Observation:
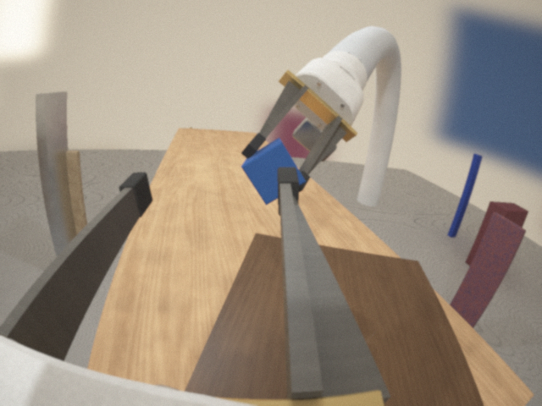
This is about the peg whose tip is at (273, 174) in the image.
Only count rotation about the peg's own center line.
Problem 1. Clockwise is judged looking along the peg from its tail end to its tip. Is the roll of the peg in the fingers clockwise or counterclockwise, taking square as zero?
Counterclockwise
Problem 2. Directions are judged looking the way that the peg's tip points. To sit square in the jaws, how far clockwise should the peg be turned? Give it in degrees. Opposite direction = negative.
18
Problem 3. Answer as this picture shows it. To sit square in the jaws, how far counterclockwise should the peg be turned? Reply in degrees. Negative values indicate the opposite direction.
18
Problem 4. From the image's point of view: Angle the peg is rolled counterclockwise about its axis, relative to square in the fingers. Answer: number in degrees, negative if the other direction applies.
-18
